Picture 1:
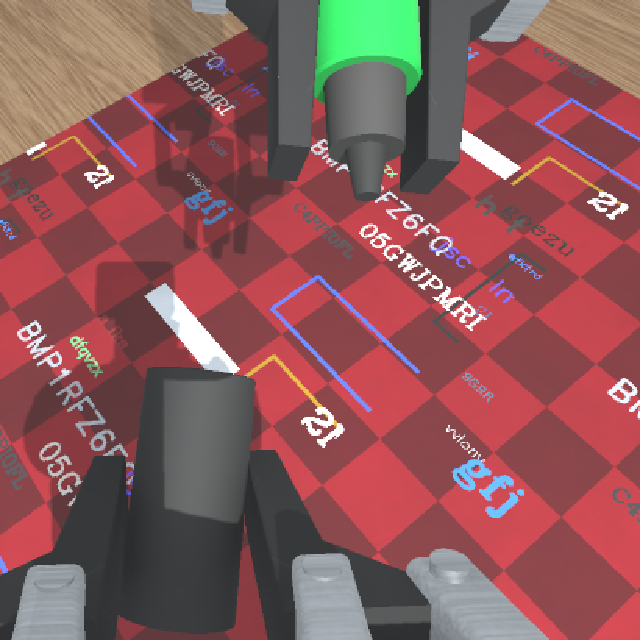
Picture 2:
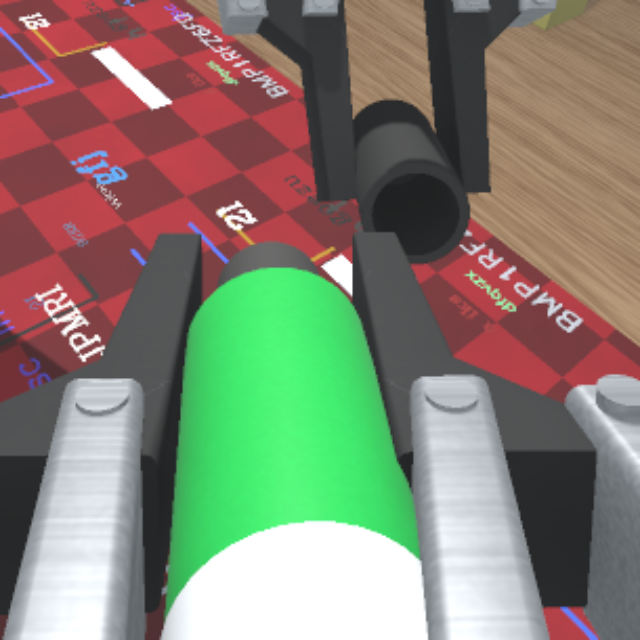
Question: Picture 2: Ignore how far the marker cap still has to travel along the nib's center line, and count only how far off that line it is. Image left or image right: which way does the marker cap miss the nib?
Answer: Image right
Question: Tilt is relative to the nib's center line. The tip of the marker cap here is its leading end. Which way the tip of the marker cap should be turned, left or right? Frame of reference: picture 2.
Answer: It should be turned to the right.
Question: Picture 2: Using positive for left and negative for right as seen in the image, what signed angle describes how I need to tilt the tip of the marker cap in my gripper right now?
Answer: -4°
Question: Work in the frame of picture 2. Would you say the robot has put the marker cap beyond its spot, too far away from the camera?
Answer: Yes
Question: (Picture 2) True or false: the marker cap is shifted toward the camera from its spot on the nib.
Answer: False
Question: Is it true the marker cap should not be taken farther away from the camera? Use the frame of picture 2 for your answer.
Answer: Yes
